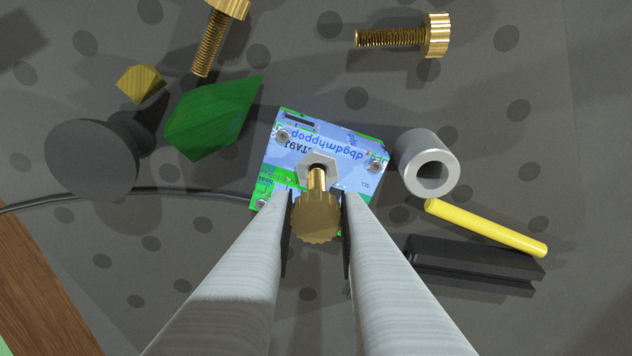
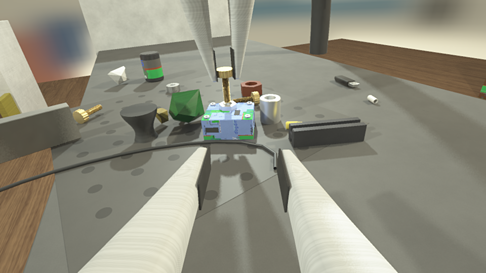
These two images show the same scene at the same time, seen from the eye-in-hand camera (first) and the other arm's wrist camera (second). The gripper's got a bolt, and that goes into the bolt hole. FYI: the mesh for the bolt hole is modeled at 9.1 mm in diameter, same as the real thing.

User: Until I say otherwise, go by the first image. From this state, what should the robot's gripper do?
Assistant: It's lined up and straight, so guide it straight in.

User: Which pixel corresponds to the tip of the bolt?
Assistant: (317, 175)

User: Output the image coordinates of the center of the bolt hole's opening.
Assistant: (317, 172)

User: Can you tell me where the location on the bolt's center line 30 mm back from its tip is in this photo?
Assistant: (316, 209)

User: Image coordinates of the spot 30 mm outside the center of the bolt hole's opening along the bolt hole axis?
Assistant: (316, 205)

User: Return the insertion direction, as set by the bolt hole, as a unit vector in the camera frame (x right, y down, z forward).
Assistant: [0.02, -0.43, 0.90]

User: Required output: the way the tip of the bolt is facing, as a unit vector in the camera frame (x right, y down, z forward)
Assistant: [0.02, -0.43, 0.90]

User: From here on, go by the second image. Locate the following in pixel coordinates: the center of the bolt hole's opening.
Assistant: (227, 103)

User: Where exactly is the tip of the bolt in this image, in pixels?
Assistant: (227, 101)

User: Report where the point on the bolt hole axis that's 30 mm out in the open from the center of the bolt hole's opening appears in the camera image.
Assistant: (225, 78)

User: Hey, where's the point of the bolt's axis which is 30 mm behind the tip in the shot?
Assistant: (225, 76)

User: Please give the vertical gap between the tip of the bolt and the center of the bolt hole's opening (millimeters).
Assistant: 2 mm

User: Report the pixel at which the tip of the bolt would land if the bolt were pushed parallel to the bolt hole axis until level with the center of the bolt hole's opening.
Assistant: (227, 103)

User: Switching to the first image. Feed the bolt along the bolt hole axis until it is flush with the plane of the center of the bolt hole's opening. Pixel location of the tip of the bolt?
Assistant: (317, 173)
